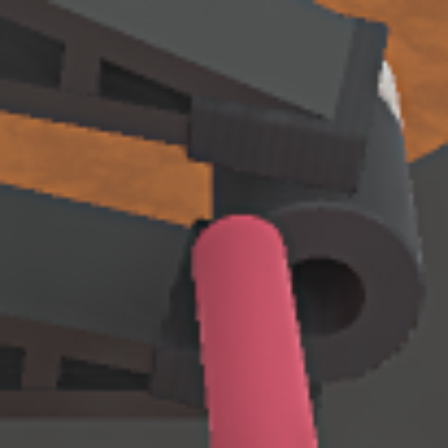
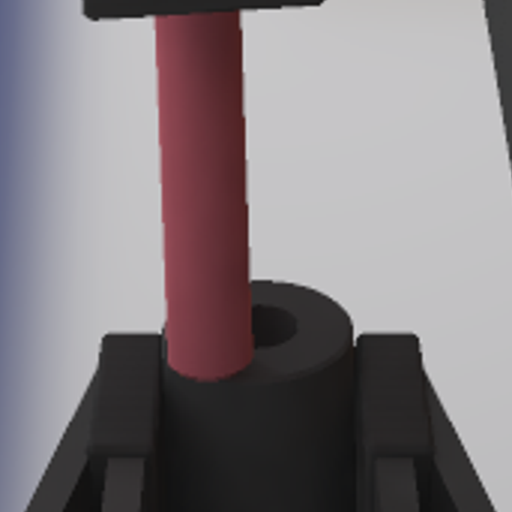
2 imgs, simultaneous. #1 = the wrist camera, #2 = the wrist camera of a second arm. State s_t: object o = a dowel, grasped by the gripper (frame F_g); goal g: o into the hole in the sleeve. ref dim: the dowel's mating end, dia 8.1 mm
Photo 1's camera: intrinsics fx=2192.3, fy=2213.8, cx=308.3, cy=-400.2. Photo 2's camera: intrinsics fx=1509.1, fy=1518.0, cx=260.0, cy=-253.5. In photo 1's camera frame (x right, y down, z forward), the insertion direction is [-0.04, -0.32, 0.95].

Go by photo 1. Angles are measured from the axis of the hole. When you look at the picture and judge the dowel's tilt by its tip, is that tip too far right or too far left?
The tip is too far left.
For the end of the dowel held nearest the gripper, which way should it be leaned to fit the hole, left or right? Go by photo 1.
left
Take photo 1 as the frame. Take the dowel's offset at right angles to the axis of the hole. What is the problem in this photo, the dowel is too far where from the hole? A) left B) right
A
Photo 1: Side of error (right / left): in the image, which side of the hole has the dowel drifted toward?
Left
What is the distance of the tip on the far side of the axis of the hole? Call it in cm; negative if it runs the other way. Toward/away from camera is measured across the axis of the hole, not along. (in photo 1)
-0.58
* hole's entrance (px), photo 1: (318, 297)
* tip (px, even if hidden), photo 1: (238, 250)
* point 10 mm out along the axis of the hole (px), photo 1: (324, 370)
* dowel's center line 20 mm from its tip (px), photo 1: (258, 401)
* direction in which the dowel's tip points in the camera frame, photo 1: [-0.11, -0.32, 0.94]
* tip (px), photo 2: (210, 363)
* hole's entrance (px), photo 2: (257, 326)
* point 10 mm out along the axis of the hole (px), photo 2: (255, 231)
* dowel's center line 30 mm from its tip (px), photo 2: (199, 51)
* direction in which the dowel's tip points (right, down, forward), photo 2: [0.03, 1.00, 0.08]
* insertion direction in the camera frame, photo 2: [0.02, 0.99, 0.15]
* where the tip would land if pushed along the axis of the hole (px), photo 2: (210, 370)
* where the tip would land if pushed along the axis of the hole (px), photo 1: (237, 245)
